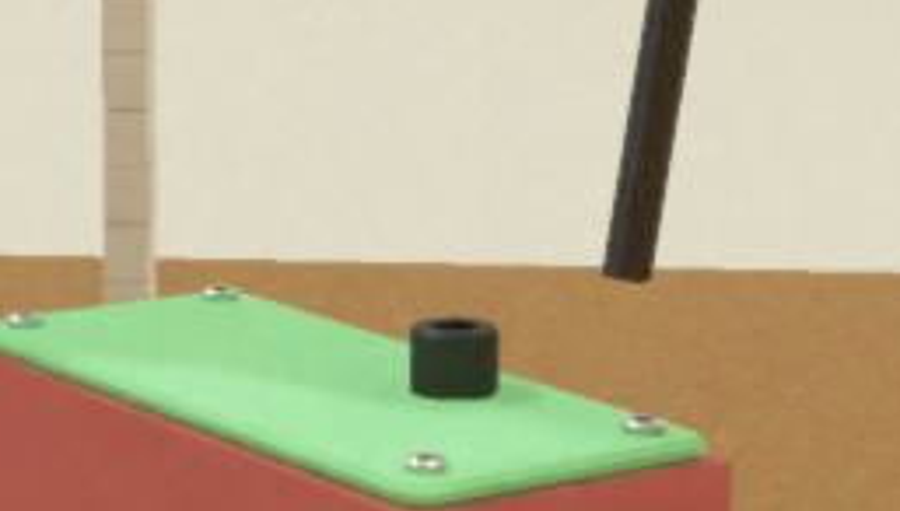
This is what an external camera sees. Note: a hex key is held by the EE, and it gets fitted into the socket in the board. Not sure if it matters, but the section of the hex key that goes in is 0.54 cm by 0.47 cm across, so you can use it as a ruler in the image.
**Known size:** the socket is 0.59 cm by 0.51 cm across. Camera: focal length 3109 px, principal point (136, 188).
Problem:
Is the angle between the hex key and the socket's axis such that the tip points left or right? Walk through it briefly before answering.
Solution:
Tip at (625, 279)
20 mm back along its center line: (656, 93)
If it were straight, that would be at (630, 93)
The difference has a component of 27.2 px right
At about 9.6 px/mm, that's 27.2 / 9.6 = 2.8 mm
Its top leans asin(2.8 / 20) = 8° that way, so its tip points left
So: left
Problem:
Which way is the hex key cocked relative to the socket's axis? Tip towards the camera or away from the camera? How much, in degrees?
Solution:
towards, 4°
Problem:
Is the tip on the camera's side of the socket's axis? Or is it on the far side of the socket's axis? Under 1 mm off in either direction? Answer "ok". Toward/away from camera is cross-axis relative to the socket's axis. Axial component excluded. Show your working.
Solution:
Tip at (625, 279), socket at (454, 325)
Gap along the axis ≈ 8.8 mm
Pushed straight in, it lands at (624, 360)
Its miss has a component of 30.1 px towards the camera
Scale that way ≈ 1.99 px/mm
Offset = 30.1 / 1.99 = 15.1 mm
So: camera's side
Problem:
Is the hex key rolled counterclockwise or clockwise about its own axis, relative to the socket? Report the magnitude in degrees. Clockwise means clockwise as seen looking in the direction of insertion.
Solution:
Unclear from this view: somewhere between 28° clockwise and 4° counterclockwise. A closer look or another angle would help.
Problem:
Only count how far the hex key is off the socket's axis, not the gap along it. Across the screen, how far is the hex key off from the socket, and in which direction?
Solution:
18.5 mm to the right
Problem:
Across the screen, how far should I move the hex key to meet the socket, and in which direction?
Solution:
18.5 mm to the left
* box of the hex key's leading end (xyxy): [602, 274, 649, 284]
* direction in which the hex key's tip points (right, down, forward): [-0.14, 0.98, 0.12]
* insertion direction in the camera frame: [0.01, 0.99, 0.17]
